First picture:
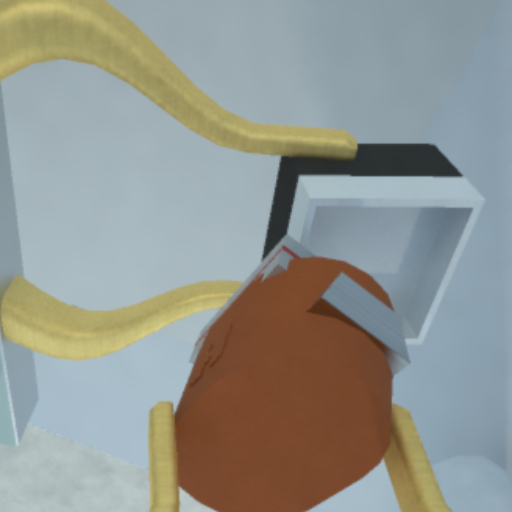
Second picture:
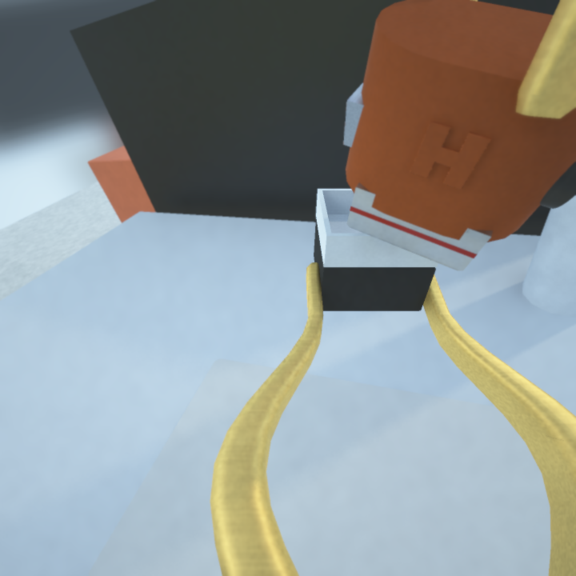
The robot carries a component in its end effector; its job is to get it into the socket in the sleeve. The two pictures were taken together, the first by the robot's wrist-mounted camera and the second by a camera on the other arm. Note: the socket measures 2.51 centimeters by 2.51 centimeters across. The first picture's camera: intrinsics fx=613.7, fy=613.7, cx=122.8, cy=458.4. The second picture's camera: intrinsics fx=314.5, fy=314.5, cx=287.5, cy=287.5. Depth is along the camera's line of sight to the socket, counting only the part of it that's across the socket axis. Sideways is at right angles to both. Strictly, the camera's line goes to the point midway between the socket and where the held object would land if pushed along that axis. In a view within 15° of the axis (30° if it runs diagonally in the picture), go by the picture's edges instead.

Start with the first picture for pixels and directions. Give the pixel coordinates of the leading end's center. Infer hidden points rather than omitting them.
(296, 322)

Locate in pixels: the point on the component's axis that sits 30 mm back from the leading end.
(269, 439)

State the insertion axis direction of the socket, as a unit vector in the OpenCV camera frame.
[0.00, -0.73, 0.69]

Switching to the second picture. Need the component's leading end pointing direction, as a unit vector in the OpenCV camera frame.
[-0.02, 0.54, 0.84]

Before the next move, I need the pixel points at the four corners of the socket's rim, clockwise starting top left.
(322, 190), (408, 190), (440, 233), (331, 233)

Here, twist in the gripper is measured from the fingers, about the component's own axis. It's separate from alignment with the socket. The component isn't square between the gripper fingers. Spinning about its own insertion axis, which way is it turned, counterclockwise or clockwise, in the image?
clockwise

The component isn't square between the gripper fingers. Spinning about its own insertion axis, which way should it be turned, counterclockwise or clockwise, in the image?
counterclockwise

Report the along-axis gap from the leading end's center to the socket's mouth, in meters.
0.0050 m

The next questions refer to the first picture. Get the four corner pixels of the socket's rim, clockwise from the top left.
(316, 206), (473, 207), (417, 338), (284, 337)

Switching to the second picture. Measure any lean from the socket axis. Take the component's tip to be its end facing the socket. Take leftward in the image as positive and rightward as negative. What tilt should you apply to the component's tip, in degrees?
-7°

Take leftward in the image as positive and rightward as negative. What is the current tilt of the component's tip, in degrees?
7°

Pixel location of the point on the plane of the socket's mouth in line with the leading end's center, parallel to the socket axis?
(411, 233)

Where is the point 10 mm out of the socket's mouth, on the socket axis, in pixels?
(381, 170)

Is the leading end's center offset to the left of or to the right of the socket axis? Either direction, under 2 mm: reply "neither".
right

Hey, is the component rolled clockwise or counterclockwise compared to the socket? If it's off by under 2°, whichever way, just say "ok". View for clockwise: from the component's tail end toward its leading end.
clockwise

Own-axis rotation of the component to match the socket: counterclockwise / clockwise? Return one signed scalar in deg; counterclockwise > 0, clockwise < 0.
+29

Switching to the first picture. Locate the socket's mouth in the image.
(371, 277)

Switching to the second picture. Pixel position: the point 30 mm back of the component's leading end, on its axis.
(496, 54)

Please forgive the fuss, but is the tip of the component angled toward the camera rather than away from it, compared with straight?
No

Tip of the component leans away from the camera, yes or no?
Yes

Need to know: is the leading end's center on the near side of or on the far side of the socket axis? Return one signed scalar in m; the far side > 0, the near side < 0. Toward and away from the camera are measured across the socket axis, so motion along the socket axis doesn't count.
-0.0100

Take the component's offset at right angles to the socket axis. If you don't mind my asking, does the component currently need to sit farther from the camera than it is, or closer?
farther

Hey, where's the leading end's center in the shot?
(417, 213)

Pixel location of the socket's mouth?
(374, 209)

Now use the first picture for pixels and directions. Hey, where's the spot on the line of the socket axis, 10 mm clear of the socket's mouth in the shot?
(388, 310)

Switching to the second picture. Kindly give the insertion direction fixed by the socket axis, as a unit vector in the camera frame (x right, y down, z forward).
[0.00, 0.77, 0.63]

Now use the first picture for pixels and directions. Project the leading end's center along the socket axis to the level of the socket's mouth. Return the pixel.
(290, 306)
